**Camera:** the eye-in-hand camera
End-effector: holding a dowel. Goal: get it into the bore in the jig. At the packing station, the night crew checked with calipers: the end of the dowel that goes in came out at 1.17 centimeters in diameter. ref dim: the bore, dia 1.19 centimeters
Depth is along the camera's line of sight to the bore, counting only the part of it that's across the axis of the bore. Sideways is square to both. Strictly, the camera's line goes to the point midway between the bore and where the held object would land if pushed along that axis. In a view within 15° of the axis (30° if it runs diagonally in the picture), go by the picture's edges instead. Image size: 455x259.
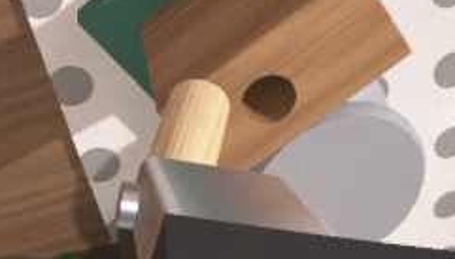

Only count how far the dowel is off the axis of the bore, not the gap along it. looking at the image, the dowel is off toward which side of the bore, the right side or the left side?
the left side
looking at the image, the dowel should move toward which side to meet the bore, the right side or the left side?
the right side
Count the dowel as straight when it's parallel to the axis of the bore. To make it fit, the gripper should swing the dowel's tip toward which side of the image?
Left
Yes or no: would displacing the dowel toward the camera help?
No
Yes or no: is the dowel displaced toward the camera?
Yes
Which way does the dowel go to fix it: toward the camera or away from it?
Away from the camera, 11 mm.
